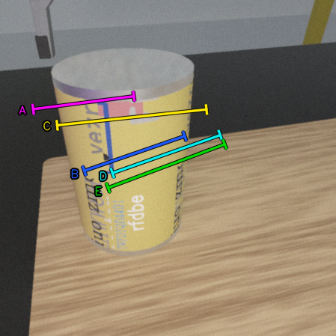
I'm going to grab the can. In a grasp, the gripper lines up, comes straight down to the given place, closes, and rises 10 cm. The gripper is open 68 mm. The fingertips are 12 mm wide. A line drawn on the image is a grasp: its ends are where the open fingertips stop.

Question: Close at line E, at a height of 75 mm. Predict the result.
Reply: The fingers miss it, and close on air.
